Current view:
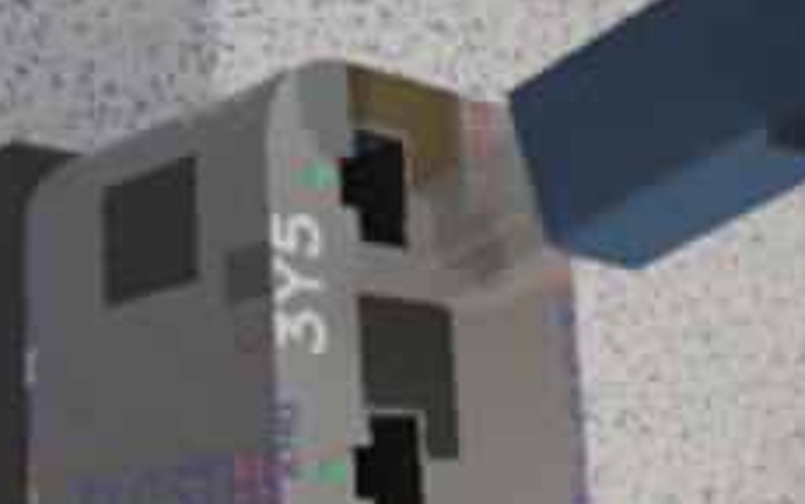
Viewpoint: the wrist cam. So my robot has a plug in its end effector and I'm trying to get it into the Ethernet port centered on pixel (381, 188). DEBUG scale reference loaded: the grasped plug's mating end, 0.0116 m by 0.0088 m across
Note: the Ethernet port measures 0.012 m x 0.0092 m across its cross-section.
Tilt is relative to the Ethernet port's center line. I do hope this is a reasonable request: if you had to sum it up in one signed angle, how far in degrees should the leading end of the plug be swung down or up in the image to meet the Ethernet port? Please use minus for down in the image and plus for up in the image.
+12°
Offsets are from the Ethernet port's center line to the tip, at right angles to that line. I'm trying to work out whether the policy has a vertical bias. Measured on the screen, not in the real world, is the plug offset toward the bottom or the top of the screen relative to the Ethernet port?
Bottom
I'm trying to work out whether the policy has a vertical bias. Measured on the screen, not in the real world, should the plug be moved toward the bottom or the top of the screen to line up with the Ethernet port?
Top
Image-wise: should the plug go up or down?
Up
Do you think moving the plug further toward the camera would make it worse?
Yes
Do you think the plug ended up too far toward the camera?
Yes
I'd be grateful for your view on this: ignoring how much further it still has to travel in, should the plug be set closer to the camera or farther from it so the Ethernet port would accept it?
farther
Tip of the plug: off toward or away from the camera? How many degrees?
Toward, 11°
